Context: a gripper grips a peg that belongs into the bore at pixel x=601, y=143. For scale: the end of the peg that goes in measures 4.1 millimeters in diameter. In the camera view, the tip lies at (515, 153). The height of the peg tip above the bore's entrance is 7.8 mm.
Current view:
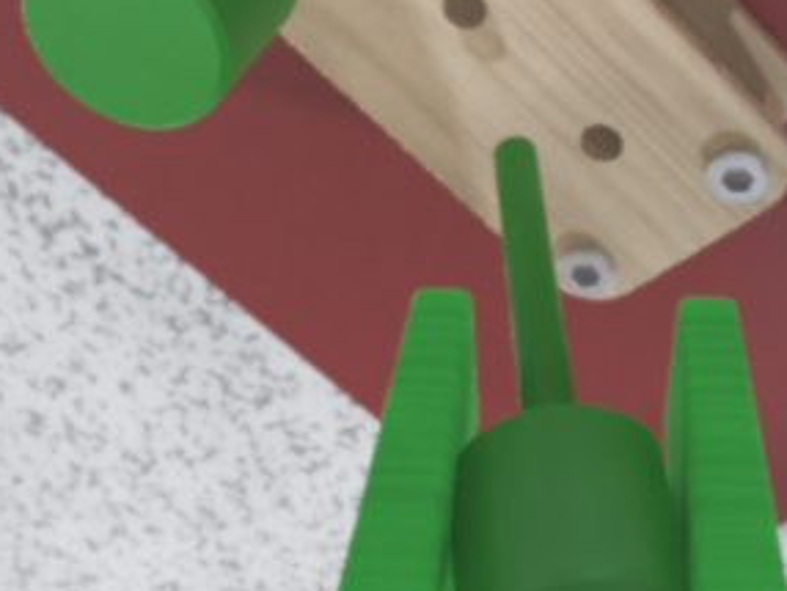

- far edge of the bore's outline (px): (594, 160)
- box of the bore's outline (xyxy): [579, 124, 623, 161]
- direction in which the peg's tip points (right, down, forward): [-0.14, -0.57, 0.81]
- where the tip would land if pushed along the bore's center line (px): (534, 108)
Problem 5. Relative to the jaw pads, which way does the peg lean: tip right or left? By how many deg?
left, 9°
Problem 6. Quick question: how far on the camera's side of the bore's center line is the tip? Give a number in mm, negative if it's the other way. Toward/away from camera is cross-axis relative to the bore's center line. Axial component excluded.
1.0
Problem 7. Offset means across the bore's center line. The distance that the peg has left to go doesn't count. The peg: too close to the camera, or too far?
Too close
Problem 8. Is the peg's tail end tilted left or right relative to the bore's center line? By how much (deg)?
right, 19°
